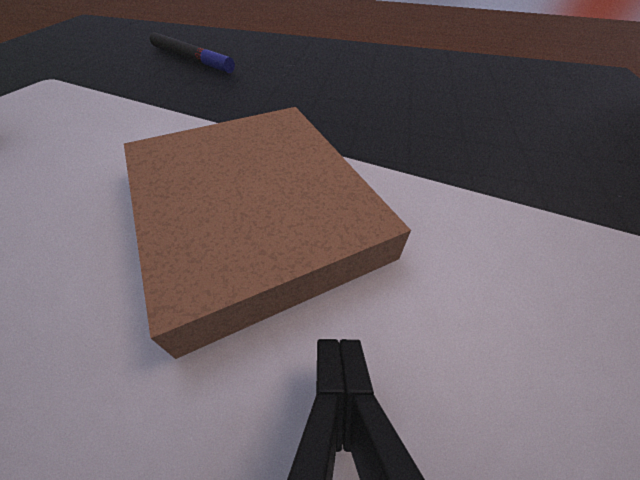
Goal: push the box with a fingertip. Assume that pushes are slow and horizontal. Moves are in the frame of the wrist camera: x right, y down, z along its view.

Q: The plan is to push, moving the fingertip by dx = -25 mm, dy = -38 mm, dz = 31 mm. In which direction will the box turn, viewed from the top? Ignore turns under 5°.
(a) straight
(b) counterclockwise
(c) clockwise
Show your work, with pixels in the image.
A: The push goes from [337, 364] to [286, 264].
In the image, it goes mostly up.
The center of mass is at [252, 197].
The push's line passes through the center of mass.
Pushing up, through the center of mass, slides it with almost no turn.
Answer: a

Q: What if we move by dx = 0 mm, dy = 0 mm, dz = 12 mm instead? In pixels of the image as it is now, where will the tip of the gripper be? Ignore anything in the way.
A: [336, 352]
